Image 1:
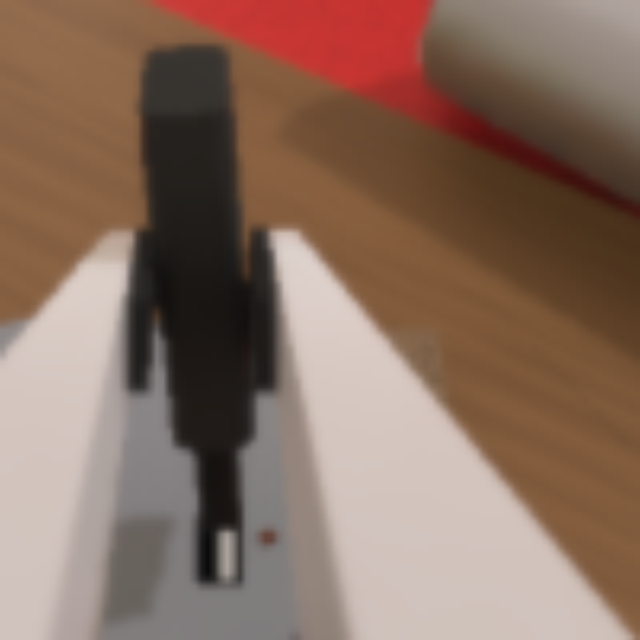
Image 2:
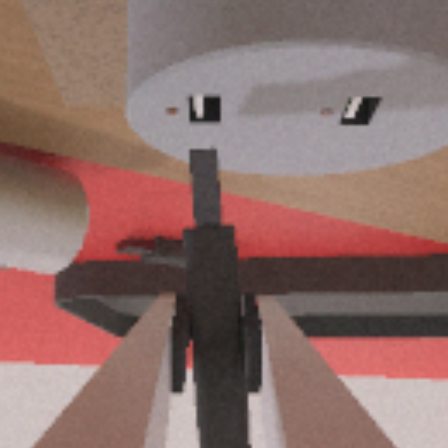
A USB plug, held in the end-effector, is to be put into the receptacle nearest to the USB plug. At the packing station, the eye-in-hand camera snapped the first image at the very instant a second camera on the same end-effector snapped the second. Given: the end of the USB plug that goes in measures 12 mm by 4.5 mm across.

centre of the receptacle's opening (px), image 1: (219, 537)
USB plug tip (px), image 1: (222, 495)
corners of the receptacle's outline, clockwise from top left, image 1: (197, 492), (242, 492), (243, 586), (195, 585)
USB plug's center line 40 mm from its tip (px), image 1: (193, 169)
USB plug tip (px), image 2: (203, 154)
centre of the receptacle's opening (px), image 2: (204, 110)
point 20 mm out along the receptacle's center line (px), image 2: (203, 229)
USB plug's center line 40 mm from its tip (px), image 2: (221, 399)
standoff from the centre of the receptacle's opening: 7 mm
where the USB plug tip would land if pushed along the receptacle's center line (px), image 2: (203, 110)
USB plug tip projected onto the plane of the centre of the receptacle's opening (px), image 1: (221, 537)
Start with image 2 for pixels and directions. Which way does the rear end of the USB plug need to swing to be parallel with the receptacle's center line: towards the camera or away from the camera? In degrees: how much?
towards, 11 degrees
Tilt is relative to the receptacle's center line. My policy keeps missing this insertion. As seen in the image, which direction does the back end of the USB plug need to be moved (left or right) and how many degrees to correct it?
Left, 5 degrees
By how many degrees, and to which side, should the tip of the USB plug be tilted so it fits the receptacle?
5° to the right
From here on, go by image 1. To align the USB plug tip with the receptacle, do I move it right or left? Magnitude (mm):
0 mm
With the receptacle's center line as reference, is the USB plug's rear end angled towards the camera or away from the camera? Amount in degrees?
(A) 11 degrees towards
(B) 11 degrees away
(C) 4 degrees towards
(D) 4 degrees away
B
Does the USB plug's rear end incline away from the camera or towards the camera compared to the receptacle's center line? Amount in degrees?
away, 11 degrees
